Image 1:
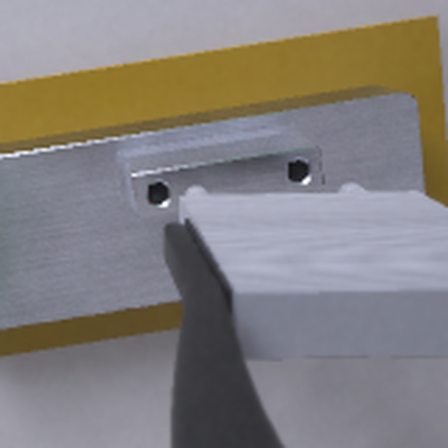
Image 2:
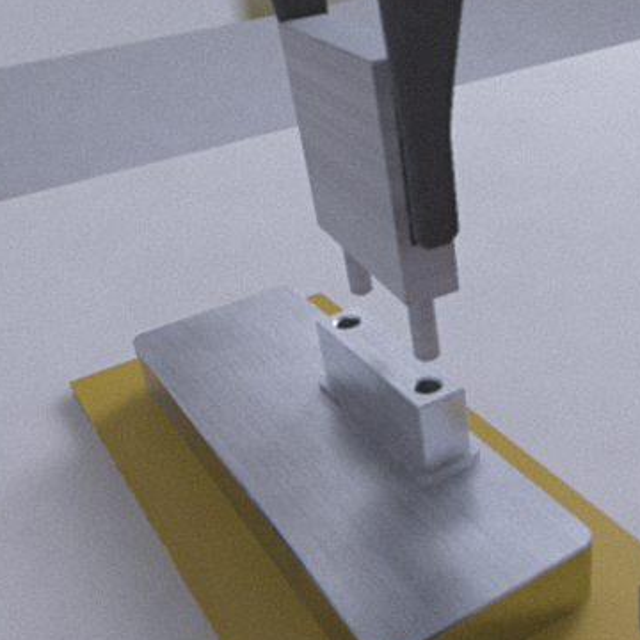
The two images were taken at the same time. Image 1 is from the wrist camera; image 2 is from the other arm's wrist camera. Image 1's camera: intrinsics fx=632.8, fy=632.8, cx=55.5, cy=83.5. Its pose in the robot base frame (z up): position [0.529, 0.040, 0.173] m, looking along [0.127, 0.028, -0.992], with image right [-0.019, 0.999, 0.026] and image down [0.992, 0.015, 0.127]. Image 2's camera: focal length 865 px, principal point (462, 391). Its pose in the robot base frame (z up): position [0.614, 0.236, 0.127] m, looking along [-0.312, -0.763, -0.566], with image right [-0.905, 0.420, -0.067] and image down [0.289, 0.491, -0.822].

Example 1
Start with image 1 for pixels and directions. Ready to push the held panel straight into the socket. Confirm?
Not yet. Roll the held panel 7° counterclockwise, as seen from its rear end. Shift the held panel 6.5 mm left. Then slide it straight in.
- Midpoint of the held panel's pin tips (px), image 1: (272, 194)
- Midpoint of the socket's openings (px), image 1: (228, 182)
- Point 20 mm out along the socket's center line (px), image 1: (258, 210)
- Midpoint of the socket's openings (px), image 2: (385, 351)
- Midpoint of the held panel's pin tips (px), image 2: (392, 322)
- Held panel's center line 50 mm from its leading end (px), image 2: (351, 61)
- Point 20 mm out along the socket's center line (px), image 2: (373, 266)
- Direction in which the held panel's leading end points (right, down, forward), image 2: [0.10, 0.83, 0.54]
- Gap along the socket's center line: 10.3 mm
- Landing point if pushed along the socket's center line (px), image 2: (398, 365)
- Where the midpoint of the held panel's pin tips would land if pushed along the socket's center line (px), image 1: (256, 181)
